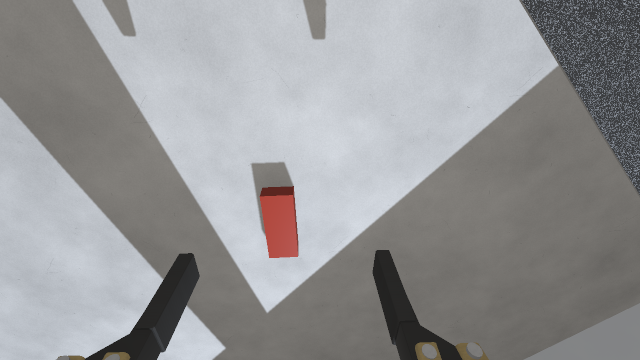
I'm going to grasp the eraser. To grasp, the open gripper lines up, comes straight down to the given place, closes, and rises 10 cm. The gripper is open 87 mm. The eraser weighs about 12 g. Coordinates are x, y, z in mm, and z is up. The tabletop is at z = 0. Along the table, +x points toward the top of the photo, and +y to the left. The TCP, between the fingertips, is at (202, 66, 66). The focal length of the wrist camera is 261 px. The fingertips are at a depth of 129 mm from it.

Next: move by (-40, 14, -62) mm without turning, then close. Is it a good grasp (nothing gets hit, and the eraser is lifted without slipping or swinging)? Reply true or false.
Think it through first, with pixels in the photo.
Open fingertips: (220, 242) and (333, 240)
Their height above the table: 4 mm
Way in: clear.
The fingers overlap it by 9 mm from their tips.
Width at the pads: 22 mm
Once gripped, the pads press on it head-on.
Weight: about 12 g
Center of mass: (281, 223), 19 mm horizontally from the middle of where it's gripped
The pads can hold that.
Answer: true

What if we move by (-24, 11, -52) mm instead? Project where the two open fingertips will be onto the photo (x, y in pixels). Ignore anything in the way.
(217, 234) and (339, 233)

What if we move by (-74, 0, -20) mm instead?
(231, 322) and (357, 318)

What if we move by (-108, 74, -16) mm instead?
(134, 359) and (255, 355)

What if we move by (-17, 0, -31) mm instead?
(221, 247) and (360, 245)

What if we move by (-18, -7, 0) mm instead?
(217, 289) and (383, 285)

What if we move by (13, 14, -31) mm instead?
(188, 207) and (341, 205)

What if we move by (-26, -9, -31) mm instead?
(238, 258) and (372, 255)
